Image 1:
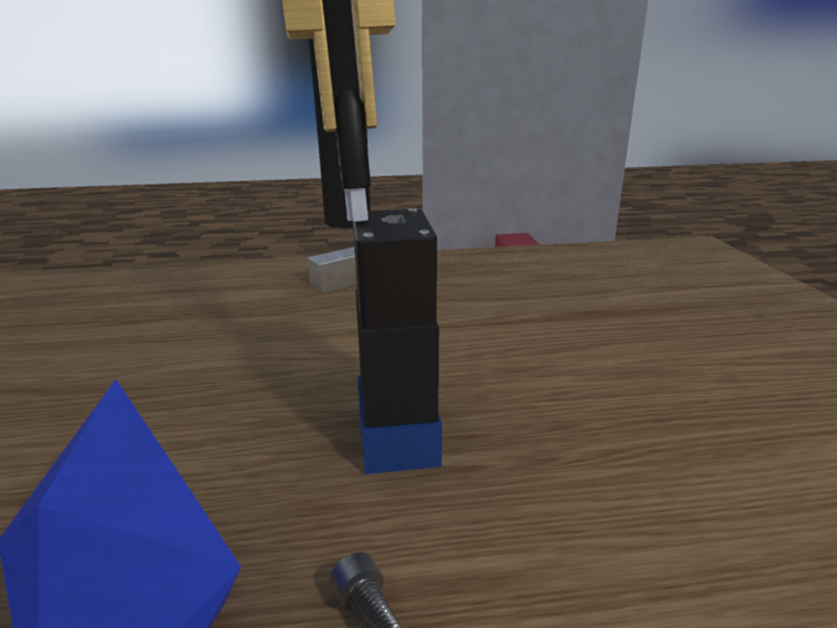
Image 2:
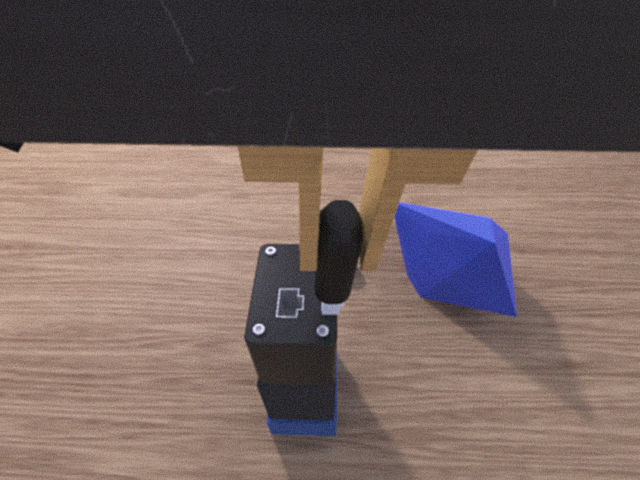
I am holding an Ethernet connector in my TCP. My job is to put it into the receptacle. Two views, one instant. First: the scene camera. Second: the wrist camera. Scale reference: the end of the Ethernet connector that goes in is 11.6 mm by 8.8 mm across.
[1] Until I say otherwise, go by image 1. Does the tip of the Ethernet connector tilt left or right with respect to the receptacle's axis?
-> Right
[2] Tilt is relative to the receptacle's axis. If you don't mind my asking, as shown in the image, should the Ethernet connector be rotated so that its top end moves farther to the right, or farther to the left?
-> Its top end should move 3° farther to the right.
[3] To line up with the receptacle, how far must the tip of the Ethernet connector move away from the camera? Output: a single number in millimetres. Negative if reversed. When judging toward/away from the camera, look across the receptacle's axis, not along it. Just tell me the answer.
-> 2
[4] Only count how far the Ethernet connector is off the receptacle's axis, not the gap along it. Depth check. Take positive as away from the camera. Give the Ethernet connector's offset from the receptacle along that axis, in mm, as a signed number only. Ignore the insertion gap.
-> -2
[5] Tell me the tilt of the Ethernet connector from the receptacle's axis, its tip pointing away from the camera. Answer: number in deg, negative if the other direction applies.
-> -7
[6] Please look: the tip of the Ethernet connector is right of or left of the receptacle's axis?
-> Left
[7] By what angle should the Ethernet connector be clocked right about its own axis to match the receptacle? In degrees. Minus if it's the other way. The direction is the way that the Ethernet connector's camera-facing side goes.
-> -3
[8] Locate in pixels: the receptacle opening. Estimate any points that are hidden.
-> x=395, y=219
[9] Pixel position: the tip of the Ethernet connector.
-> x=359, y=219
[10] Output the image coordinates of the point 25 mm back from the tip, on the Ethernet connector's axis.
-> x=354, y=164
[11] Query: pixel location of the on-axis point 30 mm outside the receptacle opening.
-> x=393, y=154
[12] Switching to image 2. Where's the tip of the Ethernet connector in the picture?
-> x=329, y=300
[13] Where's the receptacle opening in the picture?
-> x=287, y=302
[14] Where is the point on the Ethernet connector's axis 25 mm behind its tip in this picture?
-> x=333, y=270
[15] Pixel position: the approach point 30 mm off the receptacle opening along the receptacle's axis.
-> x=281, y=256
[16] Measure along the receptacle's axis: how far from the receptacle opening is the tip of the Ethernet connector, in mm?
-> 1 mm
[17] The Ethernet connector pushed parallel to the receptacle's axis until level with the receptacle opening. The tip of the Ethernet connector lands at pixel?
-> x=329, y=302
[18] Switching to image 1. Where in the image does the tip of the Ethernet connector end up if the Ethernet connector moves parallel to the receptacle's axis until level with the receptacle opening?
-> x=359, y=221
